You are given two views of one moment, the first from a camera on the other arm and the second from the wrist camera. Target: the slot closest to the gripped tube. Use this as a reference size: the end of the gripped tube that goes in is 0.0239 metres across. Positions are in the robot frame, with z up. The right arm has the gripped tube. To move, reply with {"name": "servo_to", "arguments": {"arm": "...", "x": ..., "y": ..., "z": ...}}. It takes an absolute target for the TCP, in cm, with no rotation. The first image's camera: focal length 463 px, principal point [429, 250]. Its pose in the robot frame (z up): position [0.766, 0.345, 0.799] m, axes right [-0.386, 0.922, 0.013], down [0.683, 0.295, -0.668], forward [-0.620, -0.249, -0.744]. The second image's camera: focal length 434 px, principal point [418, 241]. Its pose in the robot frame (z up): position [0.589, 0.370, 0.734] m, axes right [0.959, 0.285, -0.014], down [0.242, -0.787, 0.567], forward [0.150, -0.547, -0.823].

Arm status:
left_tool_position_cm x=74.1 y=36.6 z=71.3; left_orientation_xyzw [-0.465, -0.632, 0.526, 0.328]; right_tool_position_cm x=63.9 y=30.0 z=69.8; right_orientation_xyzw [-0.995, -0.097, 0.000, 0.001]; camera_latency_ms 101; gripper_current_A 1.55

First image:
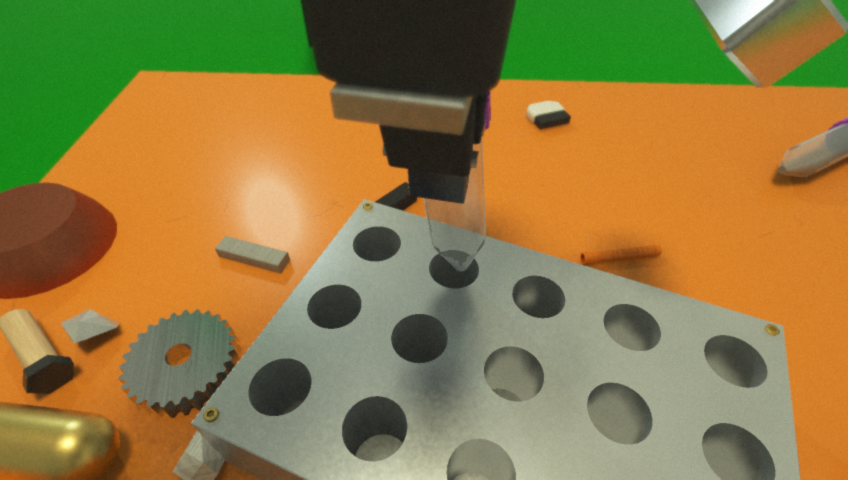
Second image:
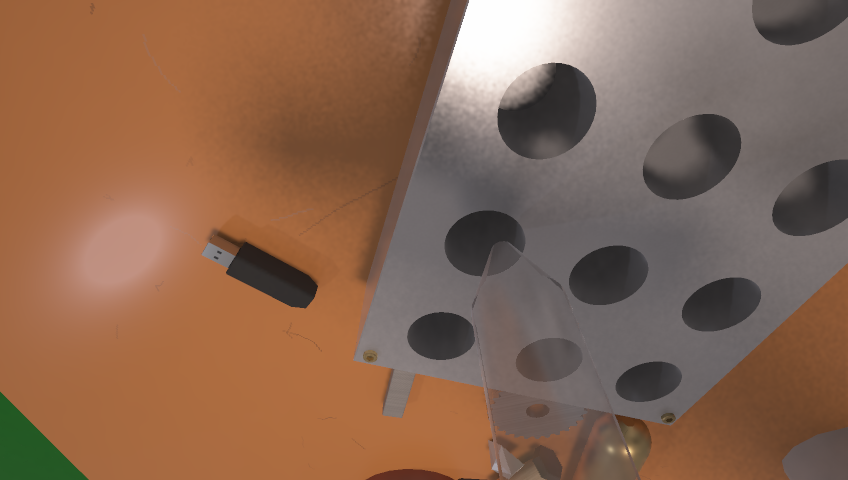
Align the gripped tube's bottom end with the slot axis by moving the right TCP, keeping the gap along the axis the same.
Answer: {"name": "servo_to", "arguments": {"arm": "right", "x": 63.6, "y": 29.6, "z": 69.8}}
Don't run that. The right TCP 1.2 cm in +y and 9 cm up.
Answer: {"name": "servo_to", "arguments": {"arm": "right", "x": 63.9, "y": 31.2, "z": 78.8}}
